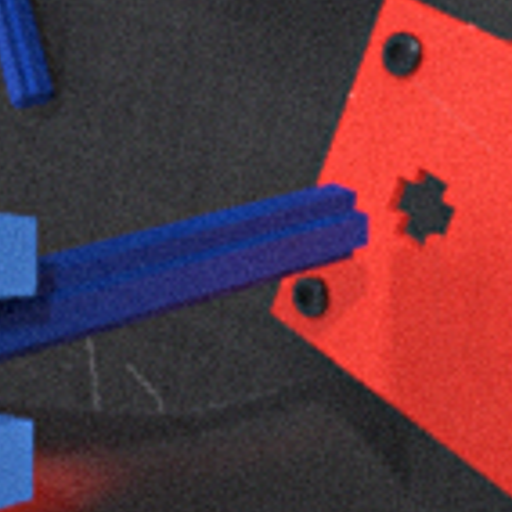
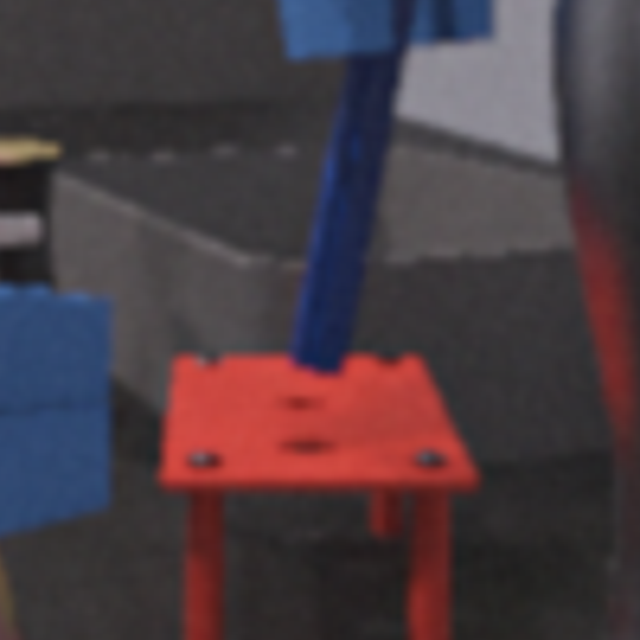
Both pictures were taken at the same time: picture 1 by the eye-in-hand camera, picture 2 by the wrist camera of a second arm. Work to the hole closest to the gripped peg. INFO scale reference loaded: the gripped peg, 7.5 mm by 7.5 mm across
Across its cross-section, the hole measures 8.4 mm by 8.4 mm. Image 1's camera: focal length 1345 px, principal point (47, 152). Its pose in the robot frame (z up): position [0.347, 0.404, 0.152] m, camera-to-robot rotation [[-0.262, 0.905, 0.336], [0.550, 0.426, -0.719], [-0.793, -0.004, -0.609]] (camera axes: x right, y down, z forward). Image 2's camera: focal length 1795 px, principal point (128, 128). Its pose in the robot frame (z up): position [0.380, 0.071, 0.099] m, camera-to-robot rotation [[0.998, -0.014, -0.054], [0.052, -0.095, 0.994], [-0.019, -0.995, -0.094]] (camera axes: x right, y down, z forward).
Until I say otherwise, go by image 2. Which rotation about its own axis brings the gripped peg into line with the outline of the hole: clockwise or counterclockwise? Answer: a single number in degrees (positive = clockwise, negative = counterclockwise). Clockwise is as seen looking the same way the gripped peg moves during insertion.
12

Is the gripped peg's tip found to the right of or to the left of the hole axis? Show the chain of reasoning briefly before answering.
Tip at (316, 371), hole at (307, 446)
Gap along the axis ≈ 11.2 mm
Pushed straight in, it lands at (317, 448)
Its miss has a component of 9.4 px right
Scale that way ≈ 7.04 px/mm
Offset = 9.4 / 7.04 = 1.3 mm
So: right
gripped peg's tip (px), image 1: (345, 219)
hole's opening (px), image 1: (420, 208)
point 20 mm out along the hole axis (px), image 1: (296, 213)
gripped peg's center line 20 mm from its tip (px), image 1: (199, 259)
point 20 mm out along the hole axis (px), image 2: (306, 309)
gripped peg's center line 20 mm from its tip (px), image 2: (343, 234)
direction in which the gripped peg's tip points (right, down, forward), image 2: [-0.18, 0.98, 0.11]
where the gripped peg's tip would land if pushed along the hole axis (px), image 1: (412, 216)
